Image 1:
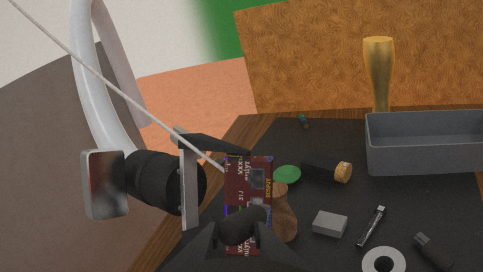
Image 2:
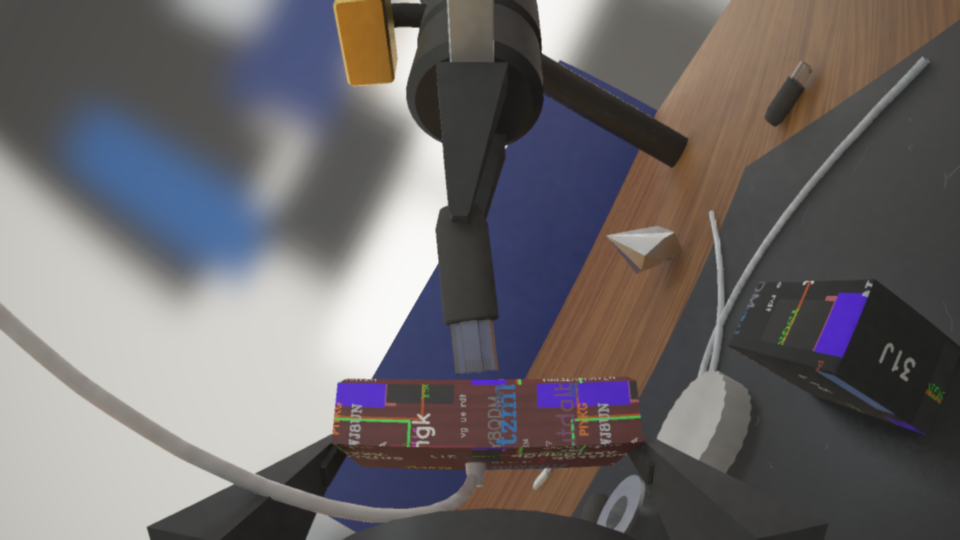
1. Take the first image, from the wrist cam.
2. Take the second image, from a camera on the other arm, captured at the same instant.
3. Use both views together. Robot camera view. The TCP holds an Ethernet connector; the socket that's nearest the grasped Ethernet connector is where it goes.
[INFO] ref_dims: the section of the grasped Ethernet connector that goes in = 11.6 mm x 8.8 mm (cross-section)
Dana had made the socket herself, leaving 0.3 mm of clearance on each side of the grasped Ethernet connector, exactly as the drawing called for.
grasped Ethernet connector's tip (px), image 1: (264, 212)
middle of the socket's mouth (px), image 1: (257, 207)
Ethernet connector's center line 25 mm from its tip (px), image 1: (249, 221)
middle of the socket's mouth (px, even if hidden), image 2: (475, 403)
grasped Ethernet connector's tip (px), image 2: (477, 372)
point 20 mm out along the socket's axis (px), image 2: (476, 337)
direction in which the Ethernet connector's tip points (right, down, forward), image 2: [0.11, 0.97, -0.20]
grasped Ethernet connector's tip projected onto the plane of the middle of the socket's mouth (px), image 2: (477, 409)
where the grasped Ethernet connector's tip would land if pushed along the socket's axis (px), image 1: (265, 207)
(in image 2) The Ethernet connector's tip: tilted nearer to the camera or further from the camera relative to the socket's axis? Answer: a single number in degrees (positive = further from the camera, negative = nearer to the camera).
18.6
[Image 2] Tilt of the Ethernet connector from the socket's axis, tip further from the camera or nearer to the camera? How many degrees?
further, 18.6°
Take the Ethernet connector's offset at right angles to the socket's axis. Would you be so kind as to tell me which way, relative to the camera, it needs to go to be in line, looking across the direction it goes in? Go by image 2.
Toward the camera
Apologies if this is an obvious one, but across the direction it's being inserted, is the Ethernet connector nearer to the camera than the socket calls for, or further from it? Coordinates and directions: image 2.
further
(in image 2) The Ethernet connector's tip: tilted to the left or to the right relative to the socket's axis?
right
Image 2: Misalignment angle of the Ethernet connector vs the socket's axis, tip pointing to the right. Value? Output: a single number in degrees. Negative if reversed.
6.4
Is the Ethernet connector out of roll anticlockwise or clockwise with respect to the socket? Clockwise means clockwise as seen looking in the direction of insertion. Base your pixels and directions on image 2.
clockwise
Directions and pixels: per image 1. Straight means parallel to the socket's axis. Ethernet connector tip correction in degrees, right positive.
-19.2
